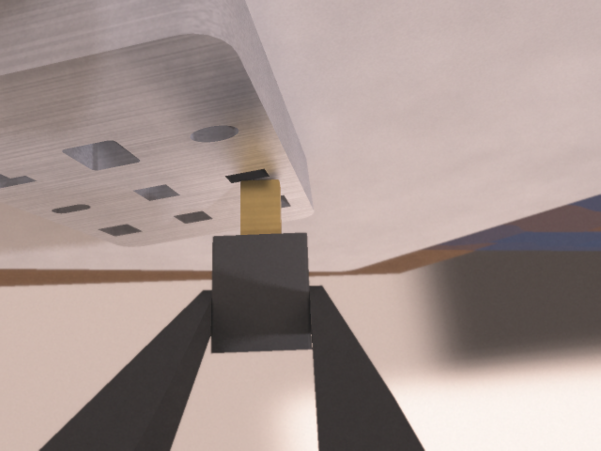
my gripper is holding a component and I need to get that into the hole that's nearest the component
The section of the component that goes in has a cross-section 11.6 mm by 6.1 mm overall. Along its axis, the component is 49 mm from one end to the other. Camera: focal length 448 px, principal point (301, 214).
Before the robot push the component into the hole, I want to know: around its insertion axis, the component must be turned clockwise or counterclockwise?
Counterclockwise
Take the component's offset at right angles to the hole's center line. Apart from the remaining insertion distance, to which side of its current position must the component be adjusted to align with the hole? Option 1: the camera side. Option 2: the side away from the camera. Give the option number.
1
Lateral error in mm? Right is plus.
3.8 mm
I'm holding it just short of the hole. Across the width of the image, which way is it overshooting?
To the right.
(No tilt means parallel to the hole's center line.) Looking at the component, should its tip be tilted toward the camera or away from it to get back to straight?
away
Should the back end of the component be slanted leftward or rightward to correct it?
It should be slanted rightward.
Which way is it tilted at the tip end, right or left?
right
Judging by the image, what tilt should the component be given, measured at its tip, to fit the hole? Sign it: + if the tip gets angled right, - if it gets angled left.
-5°
